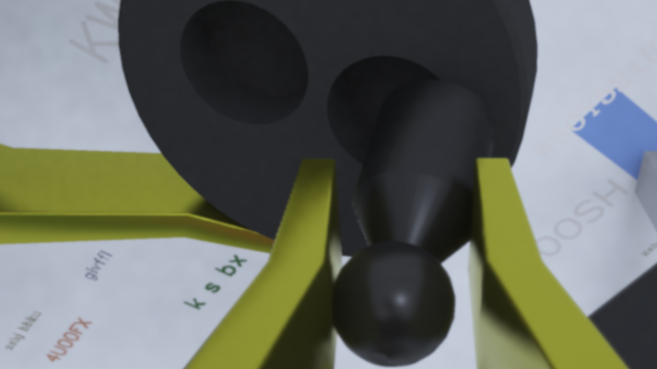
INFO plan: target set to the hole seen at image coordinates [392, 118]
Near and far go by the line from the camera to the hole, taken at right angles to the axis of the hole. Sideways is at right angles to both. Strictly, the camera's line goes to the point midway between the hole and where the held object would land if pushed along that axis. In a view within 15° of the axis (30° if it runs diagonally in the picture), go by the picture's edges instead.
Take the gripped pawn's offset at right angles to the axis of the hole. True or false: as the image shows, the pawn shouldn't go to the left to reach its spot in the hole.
False
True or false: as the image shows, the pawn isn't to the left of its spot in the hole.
True
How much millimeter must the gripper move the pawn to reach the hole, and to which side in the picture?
6.7 mm to the left
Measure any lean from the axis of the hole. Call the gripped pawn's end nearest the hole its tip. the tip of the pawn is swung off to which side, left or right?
left
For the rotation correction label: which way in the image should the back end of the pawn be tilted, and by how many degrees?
Left, 6.2°
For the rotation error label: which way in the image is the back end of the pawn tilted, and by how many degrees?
Right, 6.2°
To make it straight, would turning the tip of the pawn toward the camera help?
No
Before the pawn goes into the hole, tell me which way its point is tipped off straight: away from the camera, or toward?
Toward
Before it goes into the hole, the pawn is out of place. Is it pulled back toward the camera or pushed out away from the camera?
Pulled back
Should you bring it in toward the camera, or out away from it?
Out away from it
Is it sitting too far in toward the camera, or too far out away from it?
Too far in toward the camera
